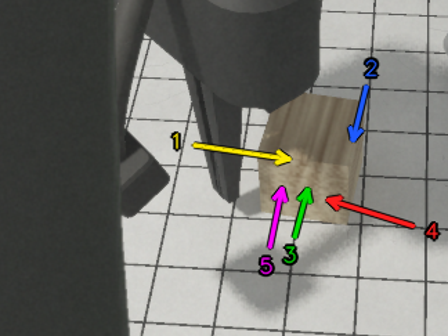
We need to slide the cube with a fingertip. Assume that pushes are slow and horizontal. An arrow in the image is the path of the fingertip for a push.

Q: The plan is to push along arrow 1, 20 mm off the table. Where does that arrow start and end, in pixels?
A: From (194, 145) to (288, 159)

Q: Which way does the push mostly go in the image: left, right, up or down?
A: right

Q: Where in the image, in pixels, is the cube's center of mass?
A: (312, 157)

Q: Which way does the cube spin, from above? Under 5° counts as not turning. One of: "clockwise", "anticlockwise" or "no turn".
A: no turn
